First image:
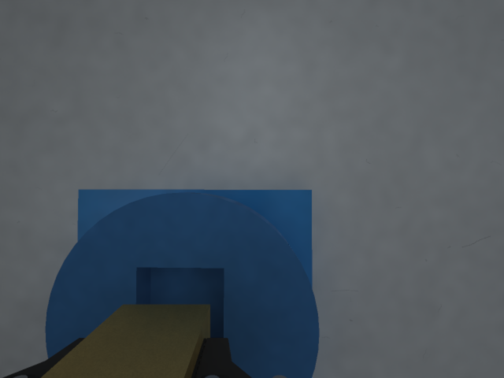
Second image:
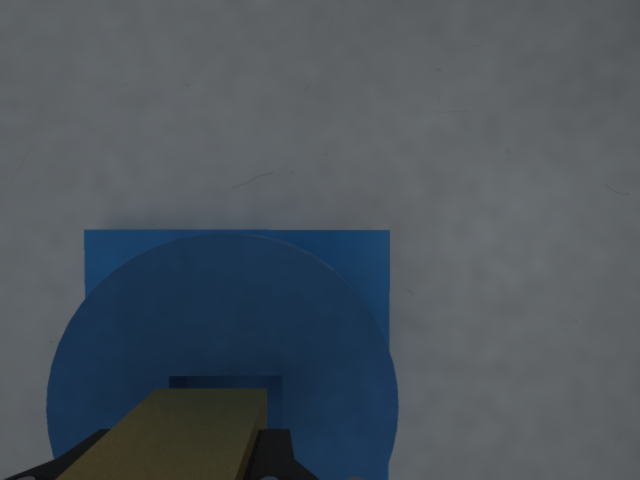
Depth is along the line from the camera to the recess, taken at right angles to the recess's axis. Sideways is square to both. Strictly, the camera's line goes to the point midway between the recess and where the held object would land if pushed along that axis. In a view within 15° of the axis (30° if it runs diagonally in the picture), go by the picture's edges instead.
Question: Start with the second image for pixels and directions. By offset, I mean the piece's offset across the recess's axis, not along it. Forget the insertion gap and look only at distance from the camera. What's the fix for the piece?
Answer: Move it away from the camera.
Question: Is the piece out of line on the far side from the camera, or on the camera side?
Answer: On the camera side, 5.1 mm.
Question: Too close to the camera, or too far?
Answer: Too close.
